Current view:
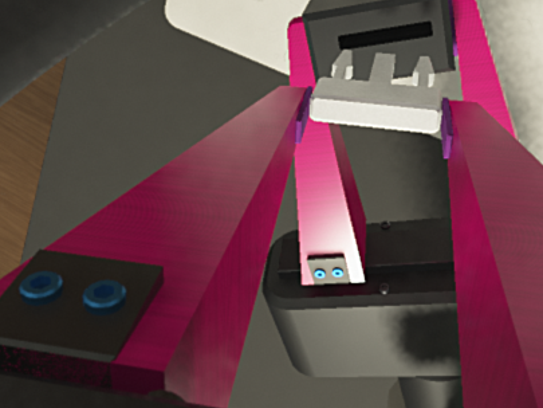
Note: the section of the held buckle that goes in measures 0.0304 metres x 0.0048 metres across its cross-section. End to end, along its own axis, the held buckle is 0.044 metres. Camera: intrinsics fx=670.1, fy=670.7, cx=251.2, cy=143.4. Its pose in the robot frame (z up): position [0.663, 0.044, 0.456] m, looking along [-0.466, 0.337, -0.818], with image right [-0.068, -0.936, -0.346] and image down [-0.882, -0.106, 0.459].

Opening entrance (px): [384, 36]
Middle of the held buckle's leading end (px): [385, 60]
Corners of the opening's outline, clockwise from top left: [337, 35], [431, 20], [433, 36], [339, 50]
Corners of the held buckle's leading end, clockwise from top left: [342, 49], [429, 56], [428, 71], [341, 63]
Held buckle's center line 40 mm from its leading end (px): [374, 109]
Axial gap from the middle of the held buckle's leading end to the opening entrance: 11 mm
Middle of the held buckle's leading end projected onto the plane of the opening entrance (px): [386, 49]
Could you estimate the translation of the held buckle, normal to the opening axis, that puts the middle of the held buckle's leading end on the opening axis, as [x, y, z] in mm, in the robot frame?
[4.7, 0.8, -0.1]
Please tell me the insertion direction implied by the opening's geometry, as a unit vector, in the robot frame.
[-0.03, 0.14, -0.99]
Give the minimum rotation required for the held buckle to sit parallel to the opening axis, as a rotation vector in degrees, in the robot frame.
[1, 0, 0]
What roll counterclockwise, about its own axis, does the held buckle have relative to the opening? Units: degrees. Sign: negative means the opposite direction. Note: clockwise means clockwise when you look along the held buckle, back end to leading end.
-14
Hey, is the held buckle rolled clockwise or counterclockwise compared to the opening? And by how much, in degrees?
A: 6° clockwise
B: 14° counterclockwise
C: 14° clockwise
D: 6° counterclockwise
C
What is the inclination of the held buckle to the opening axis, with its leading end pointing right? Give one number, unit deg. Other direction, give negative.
1
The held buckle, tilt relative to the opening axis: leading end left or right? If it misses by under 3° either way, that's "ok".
ok
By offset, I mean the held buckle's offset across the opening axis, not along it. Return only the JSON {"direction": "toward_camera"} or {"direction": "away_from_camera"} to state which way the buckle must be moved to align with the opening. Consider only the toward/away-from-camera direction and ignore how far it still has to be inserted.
{"direction": "toward_camera"}
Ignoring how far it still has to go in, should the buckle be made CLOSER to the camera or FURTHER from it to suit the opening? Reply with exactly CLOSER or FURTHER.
CLOSER
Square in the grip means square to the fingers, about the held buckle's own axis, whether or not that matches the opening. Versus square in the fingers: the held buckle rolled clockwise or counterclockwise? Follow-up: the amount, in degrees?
0°
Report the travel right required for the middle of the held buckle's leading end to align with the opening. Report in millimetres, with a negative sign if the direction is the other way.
-1
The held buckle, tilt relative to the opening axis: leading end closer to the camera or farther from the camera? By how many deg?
0°
